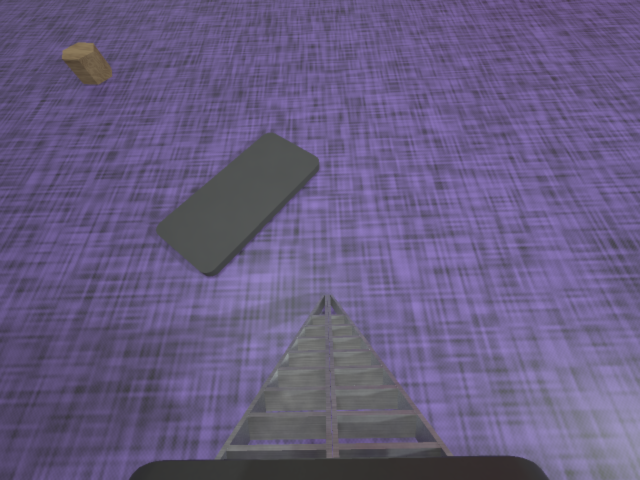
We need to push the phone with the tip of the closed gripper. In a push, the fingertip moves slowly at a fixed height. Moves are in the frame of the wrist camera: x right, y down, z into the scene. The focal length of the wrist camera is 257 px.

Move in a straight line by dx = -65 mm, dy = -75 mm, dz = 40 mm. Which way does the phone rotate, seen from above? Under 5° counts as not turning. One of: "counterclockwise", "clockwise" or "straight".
straight

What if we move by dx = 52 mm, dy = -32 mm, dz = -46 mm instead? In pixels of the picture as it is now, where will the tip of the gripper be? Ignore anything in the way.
(430, 257)

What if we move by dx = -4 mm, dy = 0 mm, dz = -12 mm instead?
(322, 304)

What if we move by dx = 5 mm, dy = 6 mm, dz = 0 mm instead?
(335, 308)
